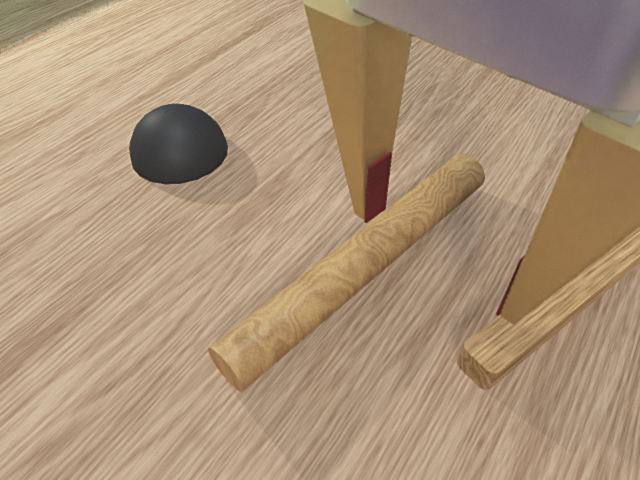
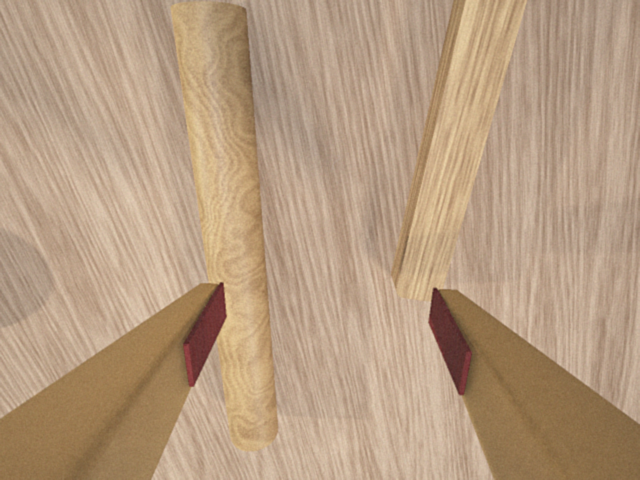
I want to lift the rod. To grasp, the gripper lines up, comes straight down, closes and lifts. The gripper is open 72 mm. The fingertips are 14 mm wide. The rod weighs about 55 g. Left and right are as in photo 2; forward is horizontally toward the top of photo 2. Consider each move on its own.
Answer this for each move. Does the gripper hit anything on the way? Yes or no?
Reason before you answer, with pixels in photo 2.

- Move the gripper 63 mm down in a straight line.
Path of the gripper's tip: (327, 302) to (328, 238)
Height above the table: 43 mm to -20 mm
After 19 mm, a finger hits the rod at (231, 289).
Answer: Yes

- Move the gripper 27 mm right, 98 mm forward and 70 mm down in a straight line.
Path of the gripper's tip: (327, 302) to (392, 20)
Height above the table: 43 mm to -28 mm
After 33 mm, a finger hits the rod at (233, 226).
Answer: Yes
